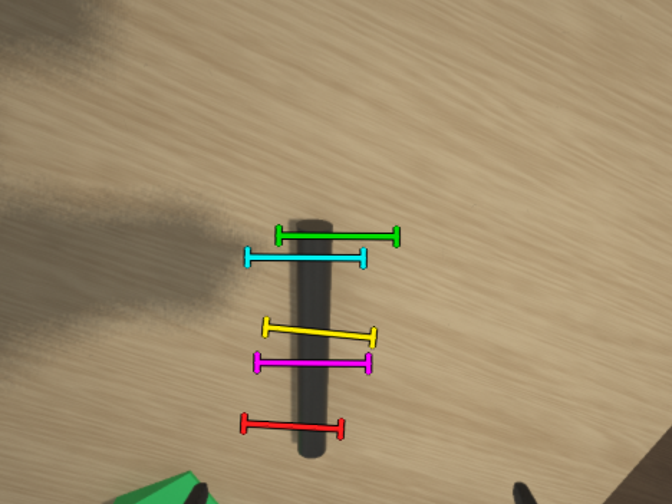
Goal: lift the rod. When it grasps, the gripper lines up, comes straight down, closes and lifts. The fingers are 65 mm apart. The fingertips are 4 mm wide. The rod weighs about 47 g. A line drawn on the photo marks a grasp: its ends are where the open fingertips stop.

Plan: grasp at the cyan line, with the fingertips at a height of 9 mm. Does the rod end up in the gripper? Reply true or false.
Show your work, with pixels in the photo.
Open fingertips: (247, 257) and (363, 258)
Way in: clear.
The fingers overlap it by 11 mm from their tips.
Width at the pads: 19 mm
Once gripped, the pads press on it head-on.
Weight: about 47 g
Center of mass: (313, 350), 61 mm horizontally from the middle of where it's gripped
The pads can hold that.
Answer: true
